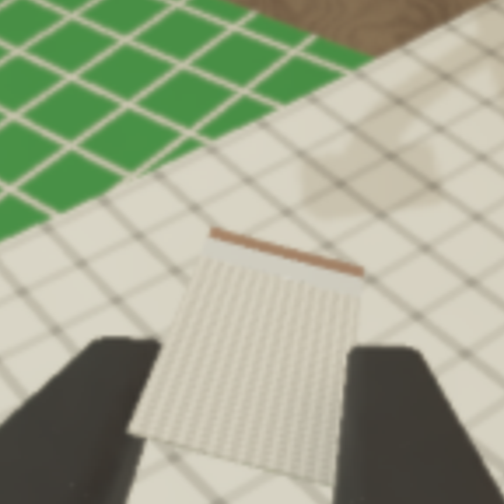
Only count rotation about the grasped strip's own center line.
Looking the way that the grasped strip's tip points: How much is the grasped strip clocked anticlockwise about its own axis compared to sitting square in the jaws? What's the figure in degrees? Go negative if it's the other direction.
-15

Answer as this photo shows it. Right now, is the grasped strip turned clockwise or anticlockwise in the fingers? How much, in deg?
15 degrees clockwise

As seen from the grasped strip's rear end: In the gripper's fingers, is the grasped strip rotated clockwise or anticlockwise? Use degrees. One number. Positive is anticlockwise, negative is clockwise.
-15
